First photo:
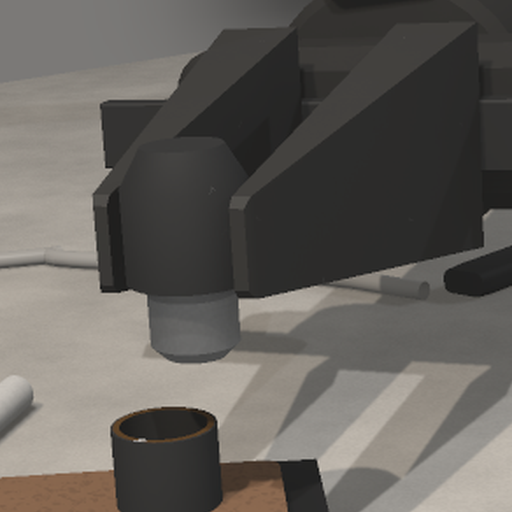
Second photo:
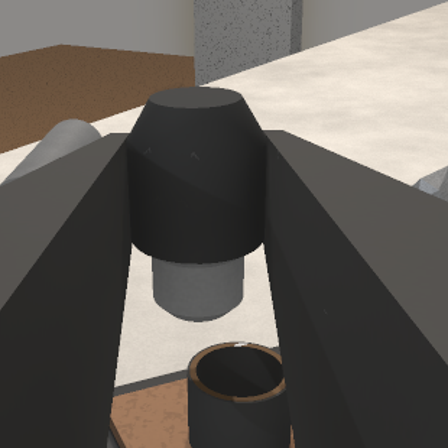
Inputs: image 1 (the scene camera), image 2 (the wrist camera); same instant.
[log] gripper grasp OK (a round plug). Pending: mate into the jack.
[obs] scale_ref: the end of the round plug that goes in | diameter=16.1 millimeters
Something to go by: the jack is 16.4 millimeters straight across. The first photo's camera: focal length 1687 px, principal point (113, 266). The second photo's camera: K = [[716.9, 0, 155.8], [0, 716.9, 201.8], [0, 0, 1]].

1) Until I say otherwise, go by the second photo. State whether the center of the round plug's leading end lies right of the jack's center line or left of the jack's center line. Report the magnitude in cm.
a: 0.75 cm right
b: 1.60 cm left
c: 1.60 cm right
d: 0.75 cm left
d
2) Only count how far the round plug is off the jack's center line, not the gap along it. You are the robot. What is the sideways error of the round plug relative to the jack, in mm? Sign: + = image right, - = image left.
-7.5 mm
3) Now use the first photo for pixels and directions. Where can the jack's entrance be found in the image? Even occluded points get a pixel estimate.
(163, 424)
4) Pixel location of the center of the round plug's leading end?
(196, 354)
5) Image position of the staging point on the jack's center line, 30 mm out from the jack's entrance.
(151, 265)
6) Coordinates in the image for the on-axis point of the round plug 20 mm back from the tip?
(188, 246)
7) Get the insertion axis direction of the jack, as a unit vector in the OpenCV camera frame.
[0.08, 0.97, 0.24]
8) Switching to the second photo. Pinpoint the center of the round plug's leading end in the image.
(198, 305)
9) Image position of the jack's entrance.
(239, 370)
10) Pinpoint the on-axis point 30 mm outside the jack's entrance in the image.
(241, 222)
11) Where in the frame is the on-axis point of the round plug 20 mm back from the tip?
(196, 202)
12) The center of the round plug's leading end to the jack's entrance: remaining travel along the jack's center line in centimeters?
1.38 cm
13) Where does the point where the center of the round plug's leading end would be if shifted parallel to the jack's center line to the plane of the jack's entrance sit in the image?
(199, 370)
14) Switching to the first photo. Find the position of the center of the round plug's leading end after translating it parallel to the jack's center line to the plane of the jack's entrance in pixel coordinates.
(202, 427)
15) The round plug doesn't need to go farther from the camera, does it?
Yes, it does.
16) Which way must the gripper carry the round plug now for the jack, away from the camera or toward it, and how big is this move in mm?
Away from the camera, 3.0 mm.
